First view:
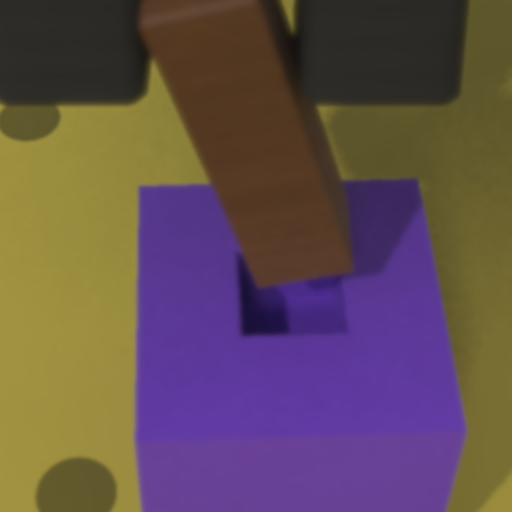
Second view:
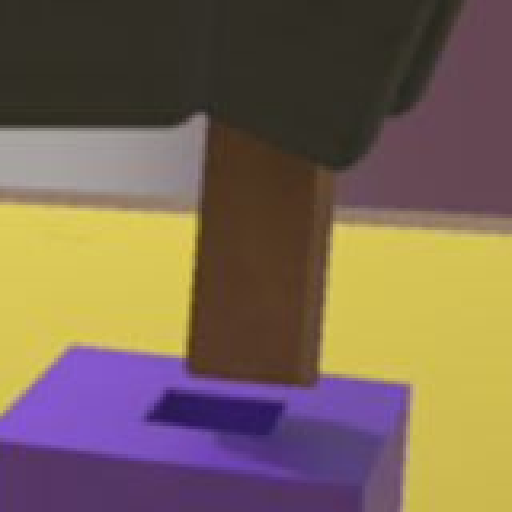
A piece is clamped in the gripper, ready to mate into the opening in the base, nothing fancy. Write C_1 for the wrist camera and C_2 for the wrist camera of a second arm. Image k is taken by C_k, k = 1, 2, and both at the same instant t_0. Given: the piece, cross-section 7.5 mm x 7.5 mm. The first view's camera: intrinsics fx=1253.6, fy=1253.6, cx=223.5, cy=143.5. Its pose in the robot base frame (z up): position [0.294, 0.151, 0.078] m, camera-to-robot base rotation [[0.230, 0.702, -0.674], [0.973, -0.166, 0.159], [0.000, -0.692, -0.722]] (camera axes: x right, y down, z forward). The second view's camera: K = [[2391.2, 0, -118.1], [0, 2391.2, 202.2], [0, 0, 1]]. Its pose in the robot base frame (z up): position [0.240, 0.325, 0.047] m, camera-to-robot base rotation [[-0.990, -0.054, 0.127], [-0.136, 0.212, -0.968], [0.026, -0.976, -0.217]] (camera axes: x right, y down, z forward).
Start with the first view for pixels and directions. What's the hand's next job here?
Tilt the piece's back end 16° right and 3° farther from the camera, pivoting on its tip. Twist it 2° counterclockwise, as seen from its back end. Move the piece 0.7 mm left and 2.6 mm closer to the camera. Then guide it straight in.
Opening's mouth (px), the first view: (291, 289)
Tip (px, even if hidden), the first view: (304, 244)
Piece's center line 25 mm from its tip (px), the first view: (214, 15)
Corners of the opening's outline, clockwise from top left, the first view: (237, 250), (338, 247), (349, 331), (242, 334)
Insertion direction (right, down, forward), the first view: [0.00, 0.69, 0.72]
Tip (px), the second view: (251, 382)
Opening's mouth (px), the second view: (215, 411)
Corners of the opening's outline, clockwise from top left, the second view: (168, 387), (287, 402), (265, 437), (141, 421)
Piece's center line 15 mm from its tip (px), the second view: (271, 156)
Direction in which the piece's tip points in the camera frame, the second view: [-0.10, 0.99, -0.05]
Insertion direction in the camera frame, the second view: [-0.03, 0.98, 0.22]
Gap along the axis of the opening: 2.6 mm
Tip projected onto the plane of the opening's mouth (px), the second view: (249, 420)
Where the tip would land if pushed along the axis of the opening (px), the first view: (303, 265)

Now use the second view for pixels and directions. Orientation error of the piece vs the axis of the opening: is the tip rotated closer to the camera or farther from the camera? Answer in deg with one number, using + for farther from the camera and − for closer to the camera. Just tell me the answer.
-16
